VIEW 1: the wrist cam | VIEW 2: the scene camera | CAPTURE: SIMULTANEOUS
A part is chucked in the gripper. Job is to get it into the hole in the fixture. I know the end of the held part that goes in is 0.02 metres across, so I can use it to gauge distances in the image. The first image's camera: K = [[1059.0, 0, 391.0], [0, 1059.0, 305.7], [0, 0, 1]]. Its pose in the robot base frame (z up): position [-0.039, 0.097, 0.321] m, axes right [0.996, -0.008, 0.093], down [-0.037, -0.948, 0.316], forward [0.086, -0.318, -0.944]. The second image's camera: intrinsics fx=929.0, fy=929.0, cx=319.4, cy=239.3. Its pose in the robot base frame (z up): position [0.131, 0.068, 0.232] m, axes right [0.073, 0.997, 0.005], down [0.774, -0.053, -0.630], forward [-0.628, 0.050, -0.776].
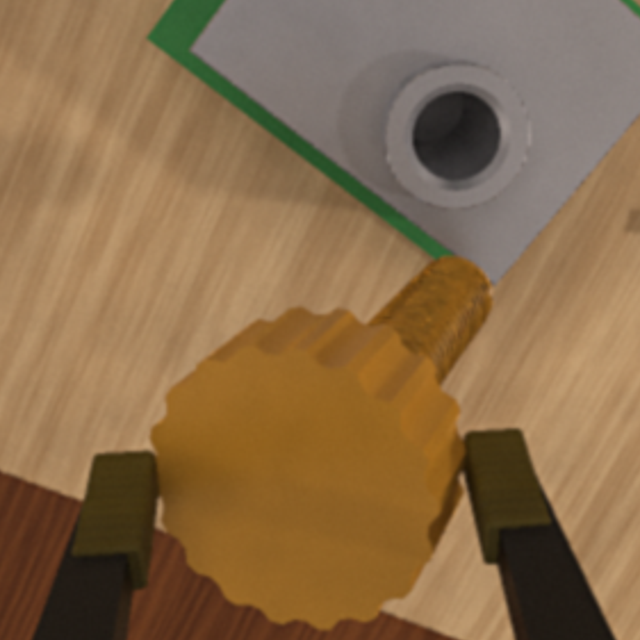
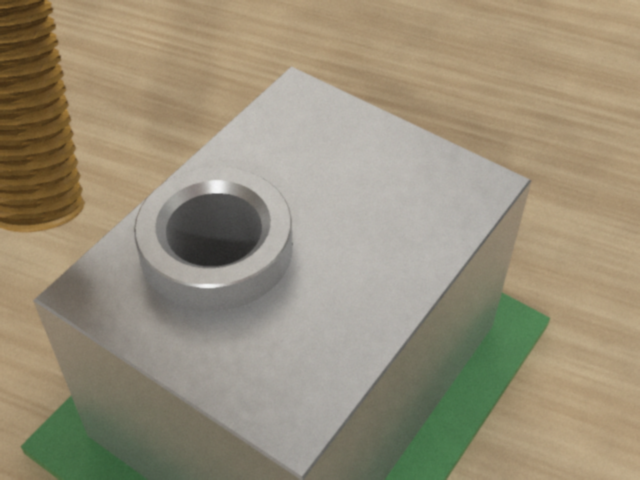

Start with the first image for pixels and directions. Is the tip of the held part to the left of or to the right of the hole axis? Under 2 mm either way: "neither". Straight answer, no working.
neither
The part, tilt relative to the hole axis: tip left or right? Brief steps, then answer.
Tip at (454, 294)
50 mm back along its center line: (391, 369)
If it were straight, that would be at (492, 372)
The difference has a component of 98.8 px left
At about 5.05 px/mm, that's 98.8 / 5.05 = 19.6 mm
Its back end leans asin(19.6 / 50) = 23° that way, so its tip points right
So: right
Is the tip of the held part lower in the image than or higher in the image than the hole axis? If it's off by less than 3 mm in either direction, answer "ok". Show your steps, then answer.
Tip at (454, 294), hole at (457, 137)
Gap along the axis ≈ 4.9 mm
Pushed straight in, it lands at (451, 288)
Its miss has a component of 150.0 px toward the bottom of the picture
Scale that way ≈ 4.09 px/mm
Offset = 150.0 / 4.09 = 36.7 mm
So: lower
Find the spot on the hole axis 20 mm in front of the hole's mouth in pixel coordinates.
(472, 153)
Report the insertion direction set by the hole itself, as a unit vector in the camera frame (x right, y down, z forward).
[-0.09, -0.32, 0.94]
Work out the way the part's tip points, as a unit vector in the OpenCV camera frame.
[0.30, -0.31, 0.90]
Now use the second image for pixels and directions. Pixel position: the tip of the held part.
(38, 212)
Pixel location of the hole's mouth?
(213, 222)
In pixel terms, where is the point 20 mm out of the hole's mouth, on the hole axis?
(204, 158)
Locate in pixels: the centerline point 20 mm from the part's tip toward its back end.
(21, 124)
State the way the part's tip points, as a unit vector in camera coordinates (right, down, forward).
[0.02, 0.88, 0.47]
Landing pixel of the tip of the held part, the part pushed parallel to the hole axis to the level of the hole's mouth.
(43, 227)
